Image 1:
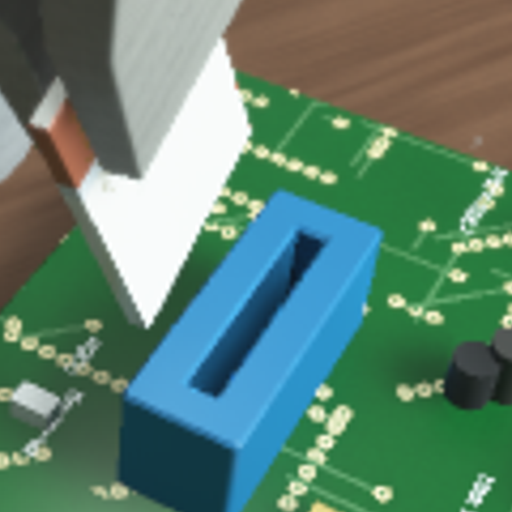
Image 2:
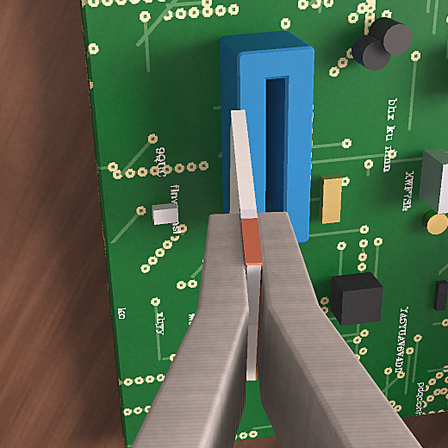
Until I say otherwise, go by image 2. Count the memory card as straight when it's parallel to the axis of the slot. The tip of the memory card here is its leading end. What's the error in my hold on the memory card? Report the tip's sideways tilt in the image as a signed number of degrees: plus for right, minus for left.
8°

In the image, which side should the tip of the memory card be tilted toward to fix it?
Left

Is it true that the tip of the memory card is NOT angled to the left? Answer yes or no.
yes

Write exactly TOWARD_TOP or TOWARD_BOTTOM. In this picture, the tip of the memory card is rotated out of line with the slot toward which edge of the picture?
TOWARD_TOP

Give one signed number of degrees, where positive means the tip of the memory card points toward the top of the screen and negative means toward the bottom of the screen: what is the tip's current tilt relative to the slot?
20

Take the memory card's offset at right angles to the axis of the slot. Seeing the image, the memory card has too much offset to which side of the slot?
The left

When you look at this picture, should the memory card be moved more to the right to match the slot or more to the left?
right

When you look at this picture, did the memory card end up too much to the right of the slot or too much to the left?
left
